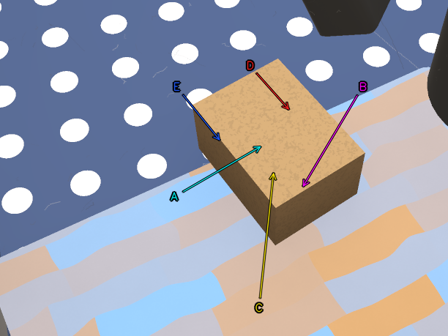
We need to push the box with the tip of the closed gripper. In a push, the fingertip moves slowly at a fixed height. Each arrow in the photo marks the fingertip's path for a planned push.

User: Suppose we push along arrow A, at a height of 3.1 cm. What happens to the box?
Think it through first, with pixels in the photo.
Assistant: The push goes from [183, 191] to [260, 146].
In the photo, it goes mostly right.
The center of mass is at [276, 150]. Projected to the push's height, it's at [276, 137].
The push's line passes through the center of mass.
Pushing right, through the center of mass, slides it with almost no turn.
Answer: It slides along with almost no turn.
